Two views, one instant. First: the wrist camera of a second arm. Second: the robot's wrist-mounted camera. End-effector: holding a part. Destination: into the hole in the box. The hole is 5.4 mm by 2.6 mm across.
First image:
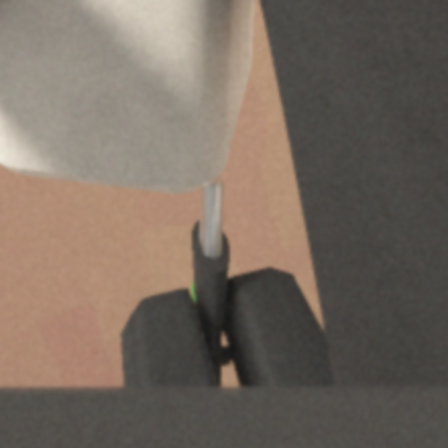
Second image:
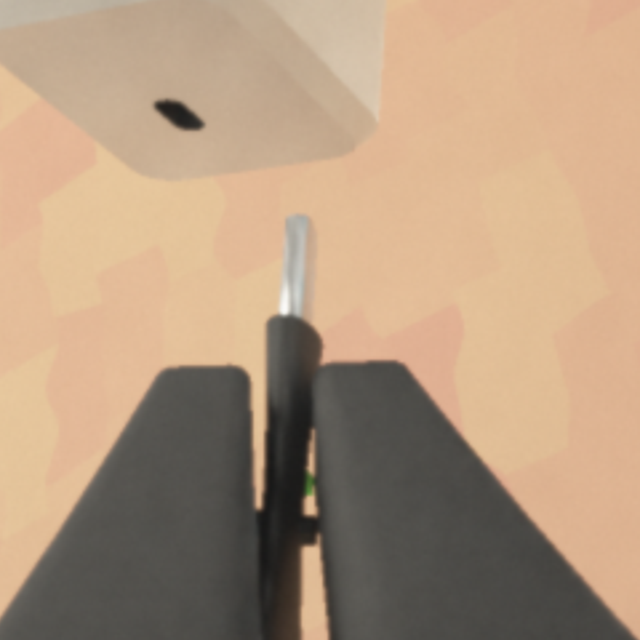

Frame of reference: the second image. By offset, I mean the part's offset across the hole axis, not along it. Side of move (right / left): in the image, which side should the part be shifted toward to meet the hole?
Left
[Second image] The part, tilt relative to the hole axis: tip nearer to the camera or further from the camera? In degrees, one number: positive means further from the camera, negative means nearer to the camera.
0
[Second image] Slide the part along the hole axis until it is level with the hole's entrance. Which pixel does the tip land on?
(310, 115)
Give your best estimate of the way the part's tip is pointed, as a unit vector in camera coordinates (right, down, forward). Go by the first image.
[0.00, -0.94, -0.34]
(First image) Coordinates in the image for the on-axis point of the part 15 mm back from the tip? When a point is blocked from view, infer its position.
(209, 295)
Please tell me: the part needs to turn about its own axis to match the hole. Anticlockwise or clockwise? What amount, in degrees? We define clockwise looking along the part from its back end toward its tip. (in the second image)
17° anticlockwise
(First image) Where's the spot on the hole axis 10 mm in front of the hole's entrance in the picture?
(117, 185)
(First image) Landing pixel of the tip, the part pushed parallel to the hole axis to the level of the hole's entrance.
(215, 95)
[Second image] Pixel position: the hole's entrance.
(179, 115)
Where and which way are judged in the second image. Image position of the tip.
(301, 226)
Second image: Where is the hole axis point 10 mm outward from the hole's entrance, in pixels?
(167, 238)
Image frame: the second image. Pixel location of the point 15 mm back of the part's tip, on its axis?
(288, 422)
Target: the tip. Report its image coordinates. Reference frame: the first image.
(212, 172)
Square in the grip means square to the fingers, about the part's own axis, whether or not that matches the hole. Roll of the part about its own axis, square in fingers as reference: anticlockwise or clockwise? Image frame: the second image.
Anticlockwise
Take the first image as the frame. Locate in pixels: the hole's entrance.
(118, 99)
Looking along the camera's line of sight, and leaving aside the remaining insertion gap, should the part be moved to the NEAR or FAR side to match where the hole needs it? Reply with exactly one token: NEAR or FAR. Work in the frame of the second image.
FAR
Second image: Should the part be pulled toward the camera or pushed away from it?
pushed
